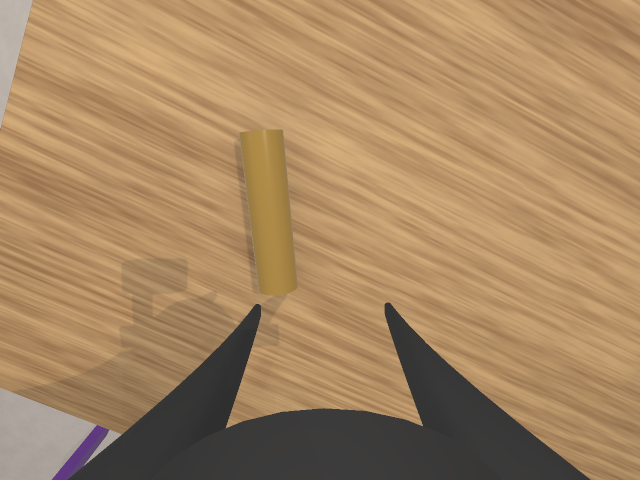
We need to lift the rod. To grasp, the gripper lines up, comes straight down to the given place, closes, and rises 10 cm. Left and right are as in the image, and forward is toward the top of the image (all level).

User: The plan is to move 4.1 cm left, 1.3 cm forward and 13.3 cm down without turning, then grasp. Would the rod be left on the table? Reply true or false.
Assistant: false

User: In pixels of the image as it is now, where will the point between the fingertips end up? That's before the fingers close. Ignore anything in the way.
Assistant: [272, 224]
